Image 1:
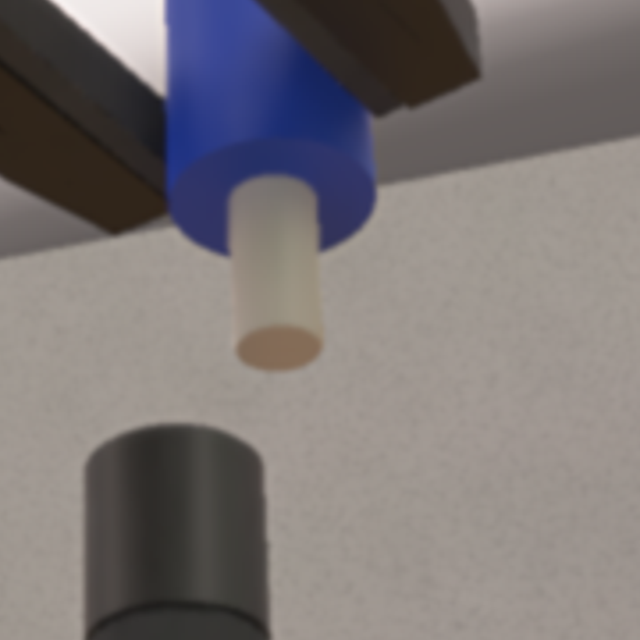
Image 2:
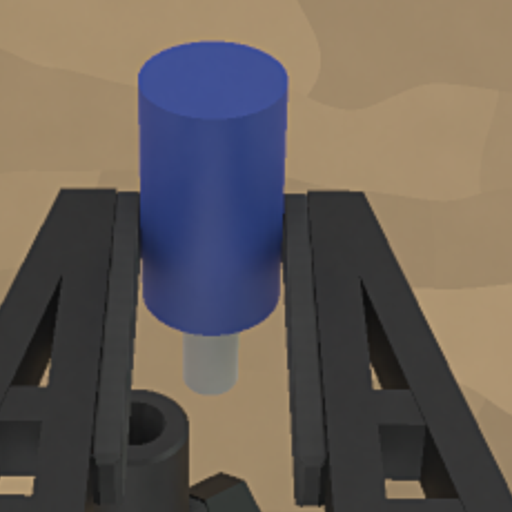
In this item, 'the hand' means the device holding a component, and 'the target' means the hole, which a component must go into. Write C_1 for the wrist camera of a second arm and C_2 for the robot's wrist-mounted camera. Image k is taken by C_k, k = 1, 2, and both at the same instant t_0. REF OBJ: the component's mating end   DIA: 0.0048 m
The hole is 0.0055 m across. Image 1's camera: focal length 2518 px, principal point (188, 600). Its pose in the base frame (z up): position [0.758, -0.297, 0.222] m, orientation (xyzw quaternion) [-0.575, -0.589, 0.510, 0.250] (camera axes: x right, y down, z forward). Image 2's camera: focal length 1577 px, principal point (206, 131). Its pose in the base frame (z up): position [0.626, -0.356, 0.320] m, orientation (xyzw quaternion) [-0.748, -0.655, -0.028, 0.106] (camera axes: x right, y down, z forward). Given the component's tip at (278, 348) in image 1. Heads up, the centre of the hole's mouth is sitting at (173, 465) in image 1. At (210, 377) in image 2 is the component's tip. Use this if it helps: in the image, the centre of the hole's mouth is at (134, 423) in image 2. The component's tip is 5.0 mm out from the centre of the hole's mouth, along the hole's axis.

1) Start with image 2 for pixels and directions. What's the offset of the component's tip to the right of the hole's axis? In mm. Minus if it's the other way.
6.6

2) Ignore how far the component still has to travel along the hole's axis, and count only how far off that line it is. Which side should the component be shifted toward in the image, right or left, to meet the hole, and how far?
Left, 6.6 mm
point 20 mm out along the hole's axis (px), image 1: (167, 161)
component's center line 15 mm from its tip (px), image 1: (268, 121)
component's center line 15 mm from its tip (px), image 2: (211, 237)
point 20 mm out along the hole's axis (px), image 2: (129, 240)
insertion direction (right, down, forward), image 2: [-0.01, 0.84, 0.55]
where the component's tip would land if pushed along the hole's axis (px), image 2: (209, 420)
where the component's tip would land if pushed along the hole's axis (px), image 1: (282, 430)
